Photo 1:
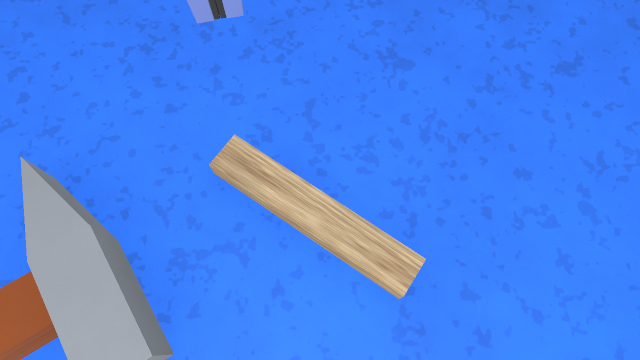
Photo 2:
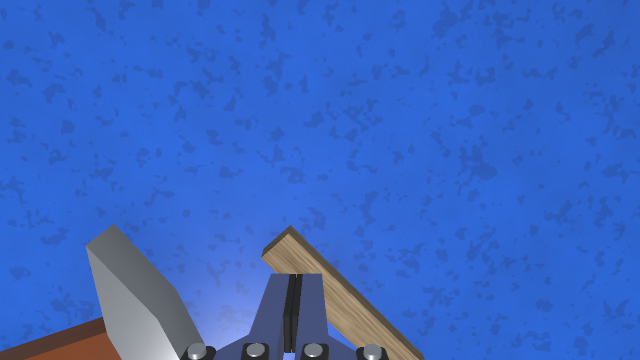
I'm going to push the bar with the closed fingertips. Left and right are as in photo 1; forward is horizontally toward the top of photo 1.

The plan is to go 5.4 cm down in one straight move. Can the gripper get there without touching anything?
Yes.
